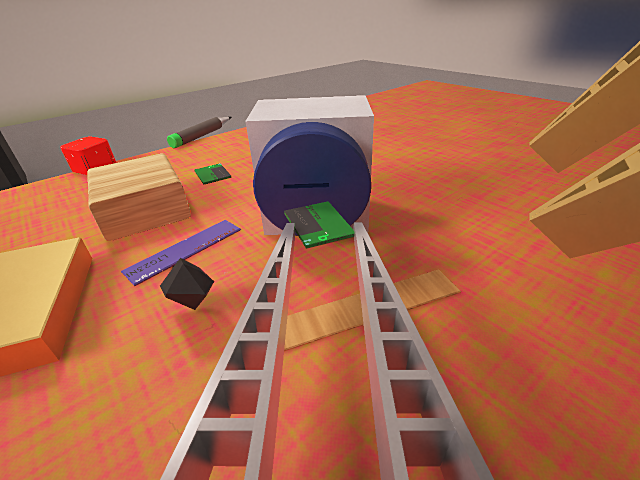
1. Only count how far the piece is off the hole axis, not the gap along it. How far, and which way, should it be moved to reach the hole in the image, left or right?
1.1 mm left
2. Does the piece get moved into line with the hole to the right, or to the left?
left
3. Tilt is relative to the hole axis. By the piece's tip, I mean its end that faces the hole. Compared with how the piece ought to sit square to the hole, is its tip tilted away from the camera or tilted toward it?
Away from the camera
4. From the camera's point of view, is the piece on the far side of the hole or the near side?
The far side
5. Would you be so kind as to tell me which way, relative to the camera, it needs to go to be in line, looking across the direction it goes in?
Toward the camera
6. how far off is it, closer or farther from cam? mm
farther, 6.2 mm
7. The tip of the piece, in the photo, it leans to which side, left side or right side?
left
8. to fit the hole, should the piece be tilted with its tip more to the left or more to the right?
right
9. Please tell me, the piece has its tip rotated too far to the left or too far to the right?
Too far to the left.
